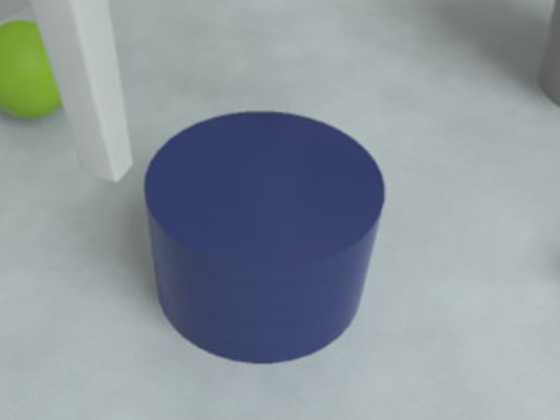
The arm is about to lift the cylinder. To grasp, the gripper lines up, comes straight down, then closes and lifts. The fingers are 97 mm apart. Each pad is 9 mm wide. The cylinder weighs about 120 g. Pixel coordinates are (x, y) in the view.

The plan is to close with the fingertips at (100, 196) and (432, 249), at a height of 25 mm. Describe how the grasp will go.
It's held firmly, and lifts cleanly.
